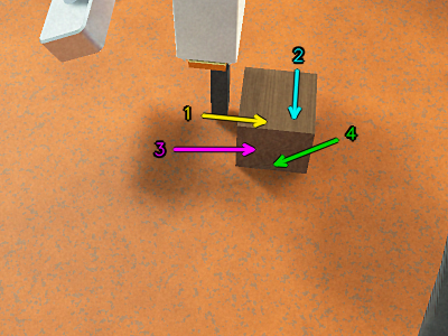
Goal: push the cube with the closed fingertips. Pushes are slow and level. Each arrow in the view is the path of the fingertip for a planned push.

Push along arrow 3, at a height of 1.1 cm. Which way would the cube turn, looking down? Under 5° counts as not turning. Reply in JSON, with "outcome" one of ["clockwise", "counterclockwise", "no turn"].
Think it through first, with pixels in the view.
The push goes from (174, 149) to (253, 149).
In the view, it goes mostly right.
The center of mass is at (275, 120). Projected to the push's height, it's at (274, 132).
The push's line passes below the center of mass.
Pushing right, below the center of mass, turns it counterclockwise.
Answer: {"outcome": "counterclockwise"}
